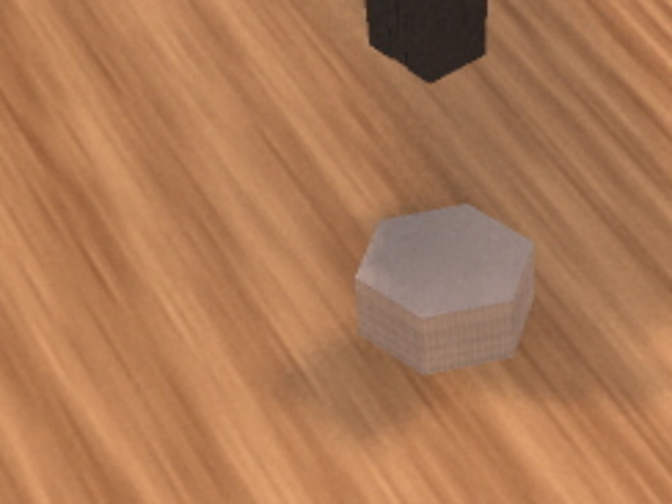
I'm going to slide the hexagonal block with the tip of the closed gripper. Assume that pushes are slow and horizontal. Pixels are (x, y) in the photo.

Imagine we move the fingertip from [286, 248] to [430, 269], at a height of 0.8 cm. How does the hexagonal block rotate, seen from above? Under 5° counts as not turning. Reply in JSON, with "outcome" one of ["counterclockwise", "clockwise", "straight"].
{"outcome": "clockwise"}
